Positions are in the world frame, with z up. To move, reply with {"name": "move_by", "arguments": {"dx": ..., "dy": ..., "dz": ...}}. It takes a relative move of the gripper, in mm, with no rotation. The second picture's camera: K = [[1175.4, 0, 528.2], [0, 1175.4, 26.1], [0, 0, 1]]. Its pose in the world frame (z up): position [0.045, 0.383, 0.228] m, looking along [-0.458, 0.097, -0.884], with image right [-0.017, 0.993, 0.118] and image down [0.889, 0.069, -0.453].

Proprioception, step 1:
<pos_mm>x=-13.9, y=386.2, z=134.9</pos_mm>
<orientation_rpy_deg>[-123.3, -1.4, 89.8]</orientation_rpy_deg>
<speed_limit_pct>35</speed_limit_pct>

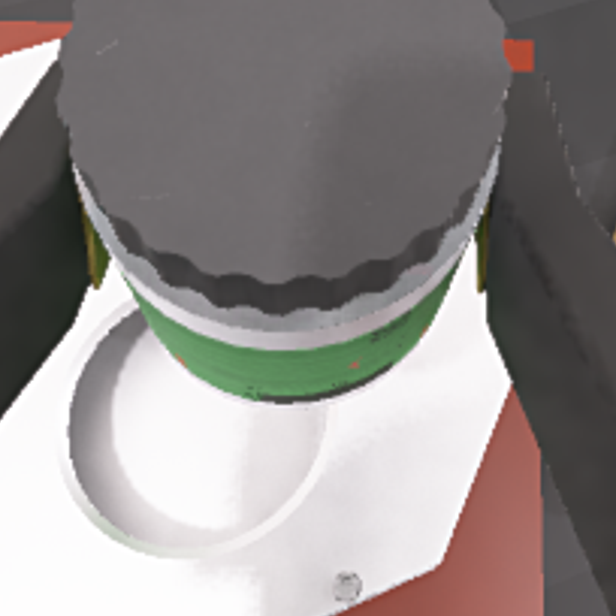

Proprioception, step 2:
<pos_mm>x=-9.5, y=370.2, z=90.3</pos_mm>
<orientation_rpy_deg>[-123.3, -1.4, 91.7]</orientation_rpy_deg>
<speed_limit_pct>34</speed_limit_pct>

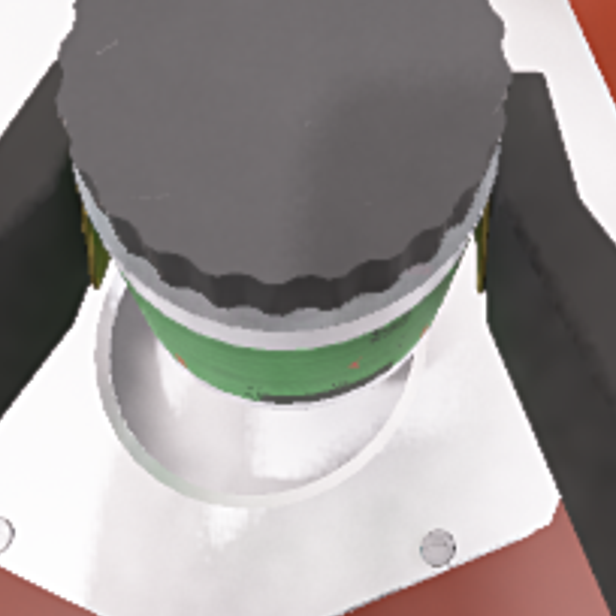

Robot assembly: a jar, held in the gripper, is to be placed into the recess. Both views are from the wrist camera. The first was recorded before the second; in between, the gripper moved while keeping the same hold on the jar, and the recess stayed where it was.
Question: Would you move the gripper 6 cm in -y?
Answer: {"name": "move_by", "arguments": {"dx": 0.0, "dy": -60.0, "dz": 0.0}}
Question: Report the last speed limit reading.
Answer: 34%
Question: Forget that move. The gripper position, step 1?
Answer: x=-13.9, y=386.2, z=134.9
